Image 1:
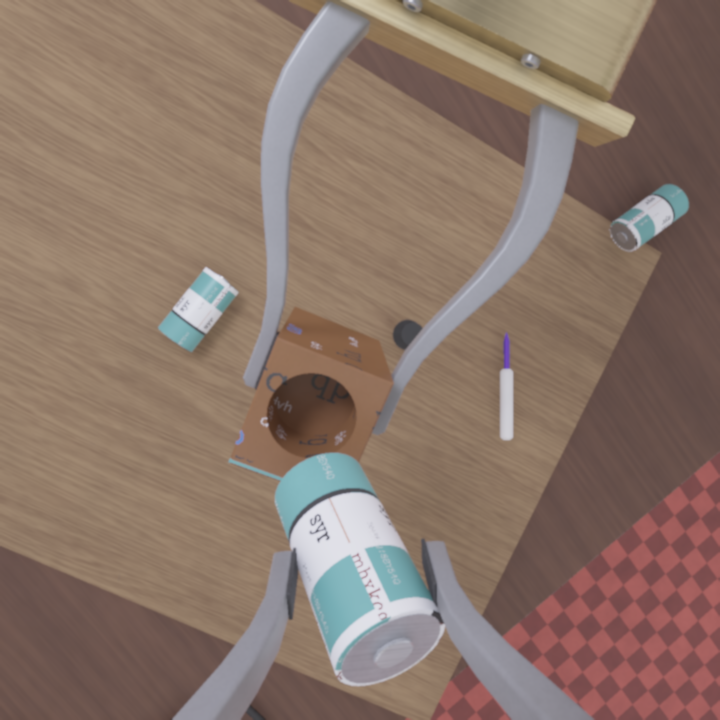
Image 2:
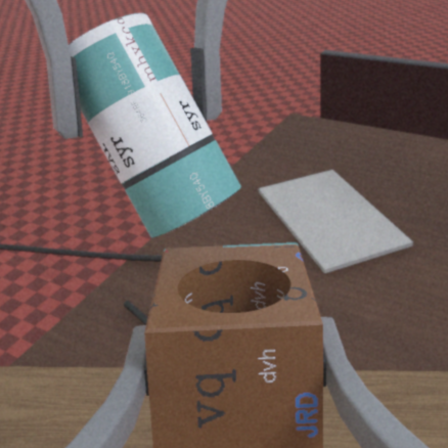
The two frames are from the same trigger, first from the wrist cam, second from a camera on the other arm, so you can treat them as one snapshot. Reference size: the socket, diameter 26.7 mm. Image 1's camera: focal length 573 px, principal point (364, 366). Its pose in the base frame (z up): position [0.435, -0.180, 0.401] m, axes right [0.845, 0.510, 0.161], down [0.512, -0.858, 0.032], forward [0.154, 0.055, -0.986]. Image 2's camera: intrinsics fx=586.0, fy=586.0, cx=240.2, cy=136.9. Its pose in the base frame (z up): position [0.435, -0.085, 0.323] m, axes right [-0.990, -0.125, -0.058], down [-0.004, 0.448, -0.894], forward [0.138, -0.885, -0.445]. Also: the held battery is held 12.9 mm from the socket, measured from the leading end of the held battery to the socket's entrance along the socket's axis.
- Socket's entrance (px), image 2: (234, 284)
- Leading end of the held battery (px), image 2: (196, 212)
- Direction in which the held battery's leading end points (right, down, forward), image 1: [-0.37, -0.54, 0.75]
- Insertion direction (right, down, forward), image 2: [0.03, 0.97, 0.22]
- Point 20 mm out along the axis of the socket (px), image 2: (231, 203)
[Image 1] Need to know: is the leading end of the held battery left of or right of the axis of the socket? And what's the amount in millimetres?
5 mm right
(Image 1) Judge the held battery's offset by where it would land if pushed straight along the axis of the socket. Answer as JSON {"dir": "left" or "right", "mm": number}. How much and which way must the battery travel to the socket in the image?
{"dir": "left", "mm": 5}
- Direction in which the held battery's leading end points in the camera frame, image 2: [0.48, 0.88, 0.02]
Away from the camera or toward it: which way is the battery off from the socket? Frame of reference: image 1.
away
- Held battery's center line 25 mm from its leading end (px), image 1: (351, 558)
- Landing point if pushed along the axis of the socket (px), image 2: (199, 259)
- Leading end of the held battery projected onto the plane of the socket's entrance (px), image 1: (321, 468)
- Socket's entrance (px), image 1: (311, 416)
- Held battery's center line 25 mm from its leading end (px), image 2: (149, 126)
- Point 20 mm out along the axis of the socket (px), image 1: (308, 440)
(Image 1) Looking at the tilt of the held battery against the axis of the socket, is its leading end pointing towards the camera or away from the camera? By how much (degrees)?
19° towards
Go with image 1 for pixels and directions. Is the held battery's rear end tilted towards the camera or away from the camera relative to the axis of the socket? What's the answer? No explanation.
Away
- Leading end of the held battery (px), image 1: (319, 487)
